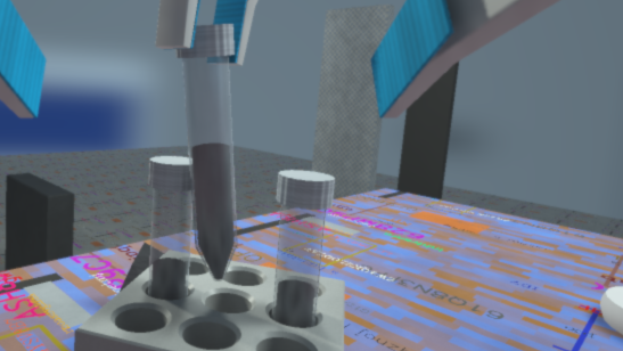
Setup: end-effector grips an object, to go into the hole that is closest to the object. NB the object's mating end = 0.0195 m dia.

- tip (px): (218, 278)
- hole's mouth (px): (228, 299)
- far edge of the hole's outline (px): (228, 289)
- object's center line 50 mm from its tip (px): (212, 177)
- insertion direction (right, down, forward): [-0.06, 0.99, 0.12]
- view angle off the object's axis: 60°
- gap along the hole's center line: 0.011 m
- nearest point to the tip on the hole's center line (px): (230, 278)
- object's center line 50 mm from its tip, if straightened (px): (225, 174)
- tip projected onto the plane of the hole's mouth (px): (216, 300)

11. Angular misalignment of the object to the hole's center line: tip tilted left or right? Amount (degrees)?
right, 7°

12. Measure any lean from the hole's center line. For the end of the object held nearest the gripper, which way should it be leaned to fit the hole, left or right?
right

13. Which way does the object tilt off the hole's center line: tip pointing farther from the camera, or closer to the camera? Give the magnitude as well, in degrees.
farther, 7°

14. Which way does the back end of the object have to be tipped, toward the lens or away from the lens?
Away from the lens
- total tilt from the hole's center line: 9°
